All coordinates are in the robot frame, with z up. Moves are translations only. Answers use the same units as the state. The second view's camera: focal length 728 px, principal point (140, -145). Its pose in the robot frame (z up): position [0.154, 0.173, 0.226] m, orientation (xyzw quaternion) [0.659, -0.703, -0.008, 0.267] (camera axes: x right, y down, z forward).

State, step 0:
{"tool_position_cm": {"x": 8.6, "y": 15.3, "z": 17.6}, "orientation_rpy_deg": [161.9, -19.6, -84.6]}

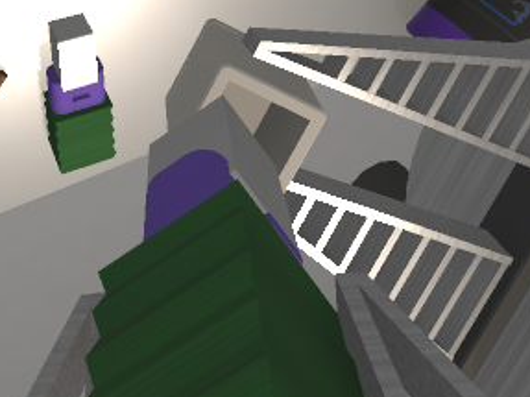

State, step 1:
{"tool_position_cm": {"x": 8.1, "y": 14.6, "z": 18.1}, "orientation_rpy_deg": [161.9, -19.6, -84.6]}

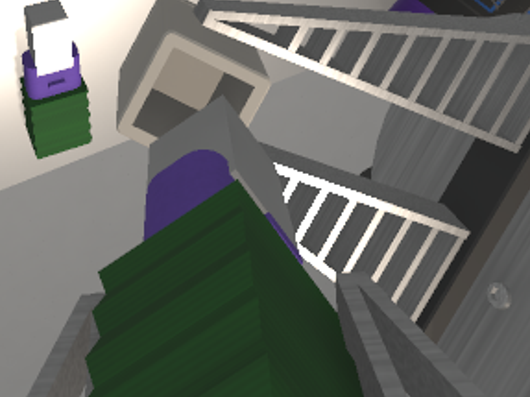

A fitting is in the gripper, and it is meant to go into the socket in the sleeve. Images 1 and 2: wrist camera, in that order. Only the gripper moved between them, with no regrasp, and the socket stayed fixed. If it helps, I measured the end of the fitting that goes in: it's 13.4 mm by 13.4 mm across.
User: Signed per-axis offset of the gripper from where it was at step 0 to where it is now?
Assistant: {"x": -0.5, "y": -0.7, "z": 0.5}
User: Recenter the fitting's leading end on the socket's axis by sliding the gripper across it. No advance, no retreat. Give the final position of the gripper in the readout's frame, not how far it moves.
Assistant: {"x": 8.2, "y": 14.8, "z": 18.0}
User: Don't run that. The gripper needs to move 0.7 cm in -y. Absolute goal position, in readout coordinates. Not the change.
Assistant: {"x": 8.1, "y": 13.9, "z": 18.1}
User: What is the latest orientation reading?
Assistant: [161.9, -19.6, -84.6]
